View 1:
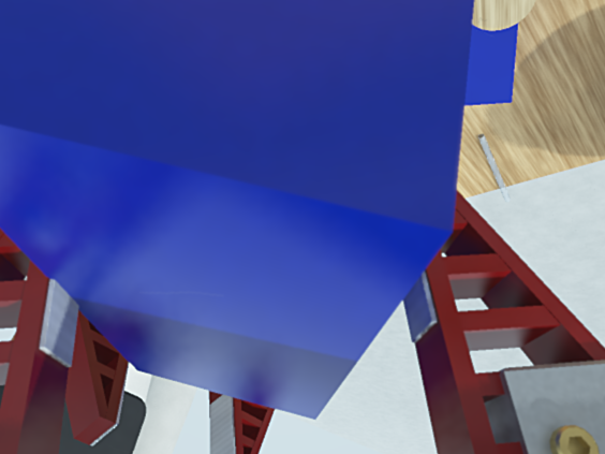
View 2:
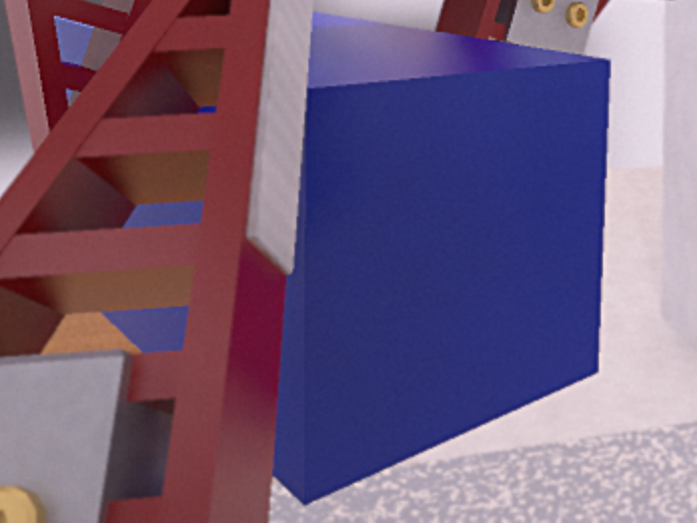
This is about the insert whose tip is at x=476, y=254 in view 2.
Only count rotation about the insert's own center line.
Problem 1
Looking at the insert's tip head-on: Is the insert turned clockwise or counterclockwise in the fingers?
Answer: Counterclockwise

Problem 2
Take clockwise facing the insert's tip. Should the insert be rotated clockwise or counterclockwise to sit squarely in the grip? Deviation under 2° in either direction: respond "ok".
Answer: Clockwise

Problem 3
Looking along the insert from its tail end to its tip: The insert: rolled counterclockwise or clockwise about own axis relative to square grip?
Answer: Clockwise

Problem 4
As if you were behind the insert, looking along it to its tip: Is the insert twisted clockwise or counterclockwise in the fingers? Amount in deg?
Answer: Clockwise, 19°
